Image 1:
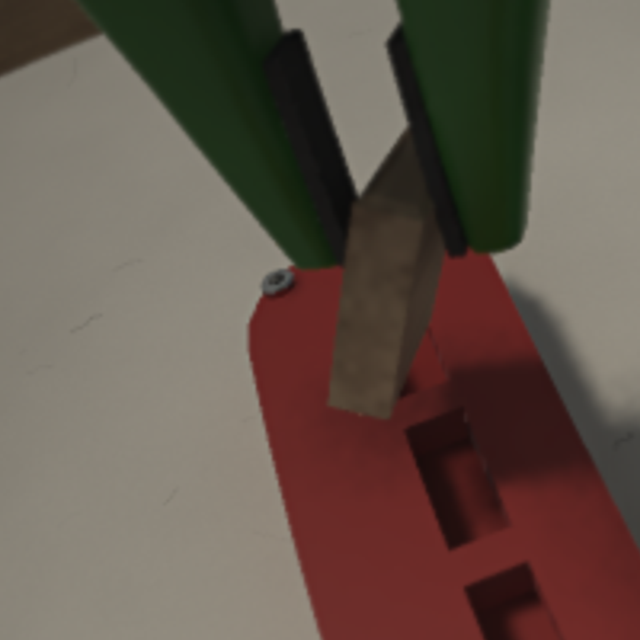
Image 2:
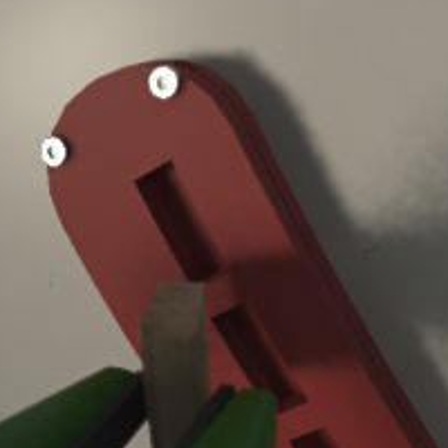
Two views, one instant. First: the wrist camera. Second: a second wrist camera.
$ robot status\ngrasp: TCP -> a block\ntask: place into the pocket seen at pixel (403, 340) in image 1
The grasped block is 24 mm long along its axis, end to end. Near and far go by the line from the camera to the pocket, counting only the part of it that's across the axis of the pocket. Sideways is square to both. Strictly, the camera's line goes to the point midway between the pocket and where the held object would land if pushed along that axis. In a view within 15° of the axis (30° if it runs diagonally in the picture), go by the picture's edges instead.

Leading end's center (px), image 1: (381, 365)
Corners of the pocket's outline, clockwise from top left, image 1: (360, 305), (414, 286), (451, 379), (393, 401)
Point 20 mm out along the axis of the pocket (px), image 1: (368, 202)
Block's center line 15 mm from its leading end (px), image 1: (401, 240)
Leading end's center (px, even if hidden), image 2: (185, 344)
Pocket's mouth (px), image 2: (181, 226)
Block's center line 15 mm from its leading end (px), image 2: (178, 382)
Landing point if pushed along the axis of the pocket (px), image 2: (207, 316)
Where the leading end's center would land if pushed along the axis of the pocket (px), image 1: (400, 426)

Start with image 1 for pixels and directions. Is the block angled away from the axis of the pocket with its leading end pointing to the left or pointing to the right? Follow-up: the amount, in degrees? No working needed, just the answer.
20° left

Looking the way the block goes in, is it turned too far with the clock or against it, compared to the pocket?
With it

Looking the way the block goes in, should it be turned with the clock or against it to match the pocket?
Against it

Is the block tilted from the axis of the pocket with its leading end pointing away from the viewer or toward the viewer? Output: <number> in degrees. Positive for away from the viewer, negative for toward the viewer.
-1

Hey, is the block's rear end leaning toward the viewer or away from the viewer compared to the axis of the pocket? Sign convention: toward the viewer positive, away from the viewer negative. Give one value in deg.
-1

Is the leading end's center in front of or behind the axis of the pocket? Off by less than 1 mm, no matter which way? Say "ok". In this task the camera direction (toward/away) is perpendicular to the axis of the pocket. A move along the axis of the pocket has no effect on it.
In front

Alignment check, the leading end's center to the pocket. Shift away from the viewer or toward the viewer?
Away
